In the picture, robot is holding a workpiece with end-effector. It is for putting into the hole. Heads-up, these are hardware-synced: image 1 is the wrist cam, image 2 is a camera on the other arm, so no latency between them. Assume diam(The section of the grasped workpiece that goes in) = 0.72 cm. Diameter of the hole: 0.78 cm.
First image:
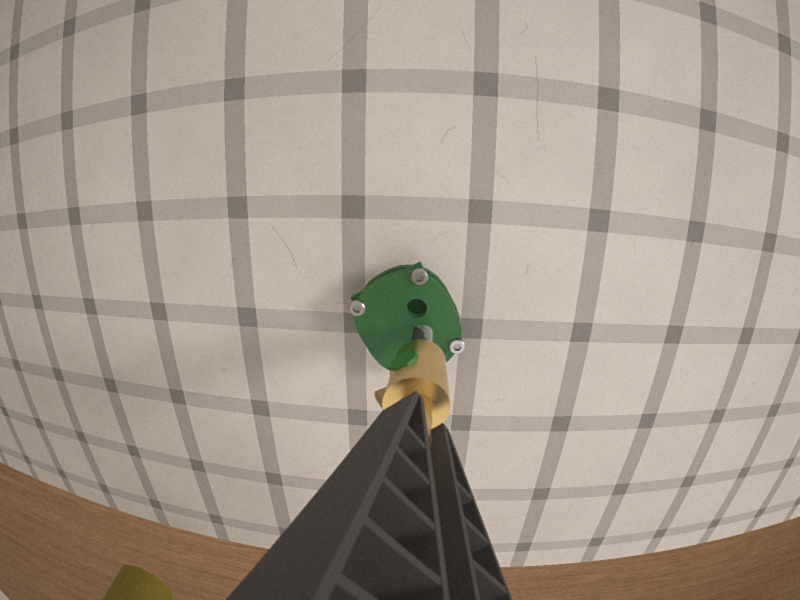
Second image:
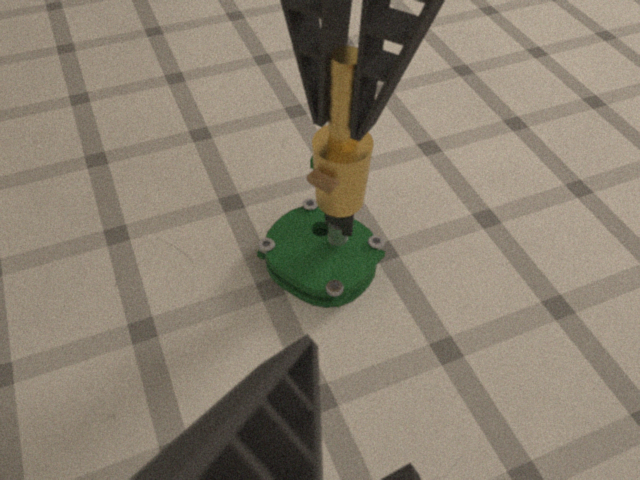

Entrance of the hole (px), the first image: [416, 308]
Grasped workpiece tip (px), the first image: [423, 333]
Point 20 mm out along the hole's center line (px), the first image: [414, 330]
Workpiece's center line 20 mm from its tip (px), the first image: [420, 359]
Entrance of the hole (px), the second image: [321, 229]
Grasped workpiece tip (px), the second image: [337, 239]
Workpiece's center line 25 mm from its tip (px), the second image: [340, 192]
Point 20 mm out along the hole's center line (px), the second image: [322, 191]
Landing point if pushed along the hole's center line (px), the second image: [337, 243]
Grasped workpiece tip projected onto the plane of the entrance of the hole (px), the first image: [423, 330]
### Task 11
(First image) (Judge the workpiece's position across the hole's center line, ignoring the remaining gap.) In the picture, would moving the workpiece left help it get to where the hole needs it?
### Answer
Yes
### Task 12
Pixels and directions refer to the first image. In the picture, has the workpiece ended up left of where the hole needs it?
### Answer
No
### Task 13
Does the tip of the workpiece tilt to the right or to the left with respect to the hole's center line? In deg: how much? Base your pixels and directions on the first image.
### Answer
1° right
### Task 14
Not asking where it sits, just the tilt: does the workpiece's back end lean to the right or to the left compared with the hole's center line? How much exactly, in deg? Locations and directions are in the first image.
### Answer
1° left
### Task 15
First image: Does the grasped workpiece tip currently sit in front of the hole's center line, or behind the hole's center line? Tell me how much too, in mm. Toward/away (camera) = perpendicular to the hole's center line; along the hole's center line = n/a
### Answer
8.7 mm behind
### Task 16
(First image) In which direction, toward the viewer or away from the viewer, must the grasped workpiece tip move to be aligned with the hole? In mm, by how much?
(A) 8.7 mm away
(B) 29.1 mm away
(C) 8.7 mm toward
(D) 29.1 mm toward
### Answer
C
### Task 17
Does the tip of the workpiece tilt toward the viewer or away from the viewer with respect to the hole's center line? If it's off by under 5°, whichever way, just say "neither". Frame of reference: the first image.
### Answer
neither
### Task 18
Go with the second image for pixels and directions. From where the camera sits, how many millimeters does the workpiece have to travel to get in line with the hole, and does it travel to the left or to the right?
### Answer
6.4 mm, to the left
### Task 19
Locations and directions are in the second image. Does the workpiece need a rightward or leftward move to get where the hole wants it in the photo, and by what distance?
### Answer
Leftward, 6.4 mm
